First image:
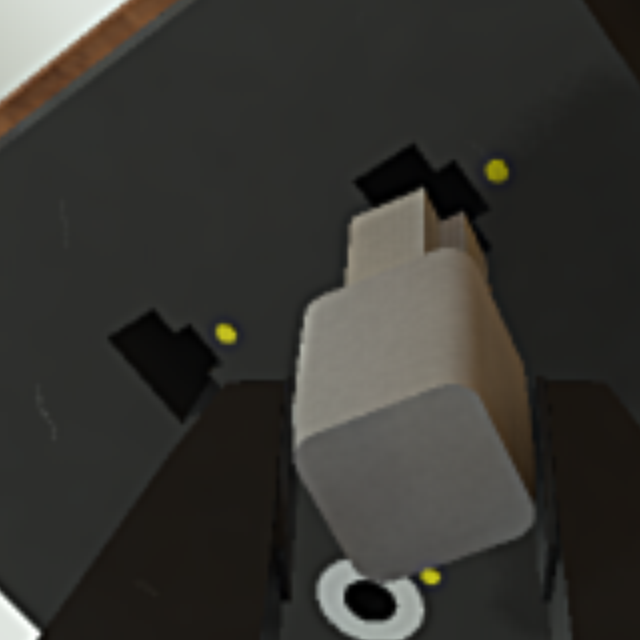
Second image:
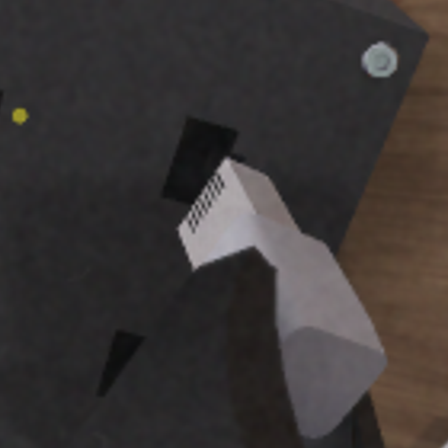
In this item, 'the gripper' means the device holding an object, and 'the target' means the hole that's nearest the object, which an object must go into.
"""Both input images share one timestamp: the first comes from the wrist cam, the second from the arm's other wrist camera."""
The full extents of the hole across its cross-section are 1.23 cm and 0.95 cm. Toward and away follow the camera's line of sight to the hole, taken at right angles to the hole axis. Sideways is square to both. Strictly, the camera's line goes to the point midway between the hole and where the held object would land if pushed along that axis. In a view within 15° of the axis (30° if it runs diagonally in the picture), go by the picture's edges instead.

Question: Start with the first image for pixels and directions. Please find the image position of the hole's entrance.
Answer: (422,214)

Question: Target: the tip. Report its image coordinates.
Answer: (415,260)

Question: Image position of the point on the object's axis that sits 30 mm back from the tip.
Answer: (415,448)

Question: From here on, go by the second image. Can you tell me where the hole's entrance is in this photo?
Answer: (199,164)

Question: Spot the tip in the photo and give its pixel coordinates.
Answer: (222,201)

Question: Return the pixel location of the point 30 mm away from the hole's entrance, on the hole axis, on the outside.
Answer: (215,263)

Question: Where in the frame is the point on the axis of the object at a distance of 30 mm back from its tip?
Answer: (297,354)

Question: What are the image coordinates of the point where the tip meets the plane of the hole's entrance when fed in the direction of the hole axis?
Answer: (215,169)

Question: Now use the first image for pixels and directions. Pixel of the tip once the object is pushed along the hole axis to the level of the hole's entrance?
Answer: (444,203)

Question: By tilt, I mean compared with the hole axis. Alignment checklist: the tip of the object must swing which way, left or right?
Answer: right

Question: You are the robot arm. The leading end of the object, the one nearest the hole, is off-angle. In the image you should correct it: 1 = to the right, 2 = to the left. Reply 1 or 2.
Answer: 1

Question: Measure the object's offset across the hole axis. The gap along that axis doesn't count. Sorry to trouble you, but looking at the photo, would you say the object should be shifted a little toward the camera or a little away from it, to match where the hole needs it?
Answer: away

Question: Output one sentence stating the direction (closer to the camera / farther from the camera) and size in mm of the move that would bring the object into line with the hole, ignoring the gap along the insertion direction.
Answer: Move it 2.1 mm farther from the camera.

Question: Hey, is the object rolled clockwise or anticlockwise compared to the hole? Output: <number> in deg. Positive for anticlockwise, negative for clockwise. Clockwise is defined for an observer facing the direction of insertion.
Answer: -13.2

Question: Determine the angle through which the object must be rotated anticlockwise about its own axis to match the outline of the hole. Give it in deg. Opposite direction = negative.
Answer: 13.2

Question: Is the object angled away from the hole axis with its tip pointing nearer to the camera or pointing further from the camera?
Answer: Further

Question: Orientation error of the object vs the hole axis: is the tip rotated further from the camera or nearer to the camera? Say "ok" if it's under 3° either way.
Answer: Further

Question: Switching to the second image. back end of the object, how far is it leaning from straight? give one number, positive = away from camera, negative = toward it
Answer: +11.2°

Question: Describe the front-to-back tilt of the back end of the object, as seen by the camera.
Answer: Leaning away from the camera
